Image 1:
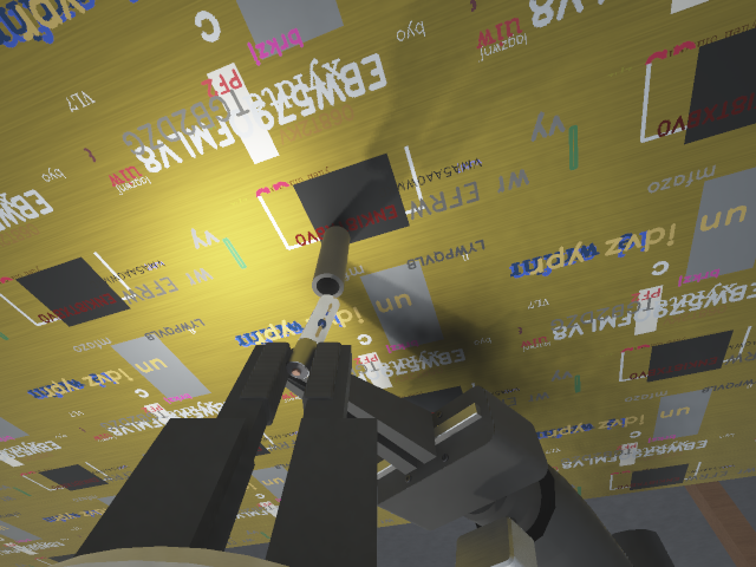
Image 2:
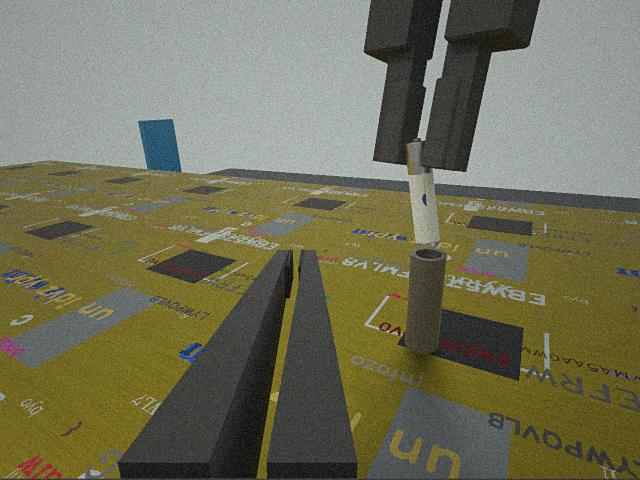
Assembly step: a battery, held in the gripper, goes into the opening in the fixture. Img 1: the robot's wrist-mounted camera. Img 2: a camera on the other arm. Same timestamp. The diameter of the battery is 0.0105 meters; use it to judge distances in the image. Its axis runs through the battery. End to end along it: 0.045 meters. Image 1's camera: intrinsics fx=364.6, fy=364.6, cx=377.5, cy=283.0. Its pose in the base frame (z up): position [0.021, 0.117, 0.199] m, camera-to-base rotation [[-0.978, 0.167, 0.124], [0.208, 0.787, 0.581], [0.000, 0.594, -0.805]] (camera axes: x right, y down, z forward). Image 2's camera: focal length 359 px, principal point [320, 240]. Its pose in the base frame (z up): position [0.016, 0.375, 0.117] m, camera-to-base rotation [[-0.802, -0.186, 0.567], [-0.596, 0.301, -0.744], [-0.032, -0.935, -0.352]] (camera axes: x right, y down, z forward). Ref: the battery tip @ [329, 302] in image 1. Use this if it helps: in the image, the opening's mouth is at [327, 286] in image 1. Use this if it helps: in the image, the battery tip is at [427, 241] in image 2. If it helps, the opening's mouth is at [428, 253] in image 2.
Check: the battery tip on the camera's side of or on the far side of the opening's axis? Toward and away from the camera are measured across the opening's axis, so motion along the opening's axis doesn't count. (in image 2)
Camera's side
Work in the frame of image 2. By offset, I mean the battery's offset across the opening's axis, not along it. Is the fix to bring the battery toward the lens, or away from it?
Away from the lens, 4 mm.
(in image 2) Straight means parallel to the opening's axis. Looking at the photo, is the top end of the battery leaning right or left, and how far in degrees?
Left, 9.9°
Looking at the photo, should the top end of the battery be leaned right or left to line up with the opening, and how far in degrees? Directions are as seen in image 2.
Right, 9.9°
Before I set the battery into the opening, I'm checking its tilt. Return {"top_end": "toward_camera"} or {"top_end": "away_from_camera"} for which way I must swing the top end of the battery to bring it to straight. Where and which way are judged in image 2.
{"top_end": "toward_camera"}
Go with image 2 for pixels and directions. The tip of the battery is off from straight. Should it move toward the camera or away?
away
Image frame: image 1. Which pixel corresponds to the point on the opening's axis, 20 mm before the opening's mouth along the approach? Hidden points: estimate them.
[323, 312]
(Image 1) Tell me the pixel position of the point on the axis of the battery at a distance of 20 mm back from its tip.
[316, 329]
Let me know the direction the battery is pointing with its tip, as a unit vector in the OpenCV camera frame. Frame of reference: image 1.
[0.20, -0.59, 0.78]
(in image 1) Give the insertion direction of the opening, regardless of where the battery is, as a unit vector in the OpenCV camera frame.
[0.00, -0.59, 0.80]
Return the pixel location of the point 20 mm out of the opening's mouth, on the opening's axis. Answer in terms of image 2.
[431, 212]
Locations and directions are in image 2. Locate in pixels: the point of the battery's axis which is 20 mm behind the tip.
[423, 197]
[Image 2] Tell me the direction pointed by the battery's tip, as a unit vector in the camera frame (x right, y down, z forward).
[0.17, 0.96, 0.21]
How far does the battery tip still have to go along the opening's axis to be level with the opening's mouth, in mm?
8 mm
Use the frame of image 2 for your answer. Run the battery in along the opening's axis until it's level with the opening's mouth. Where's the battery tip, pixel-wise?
[426, 257]
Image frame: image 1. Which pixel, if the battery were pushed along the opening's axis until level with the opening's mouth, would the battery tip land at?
[331, 292]
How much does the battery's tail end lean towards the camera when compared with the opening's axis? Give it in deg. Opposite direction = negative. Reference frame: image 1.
-2.9
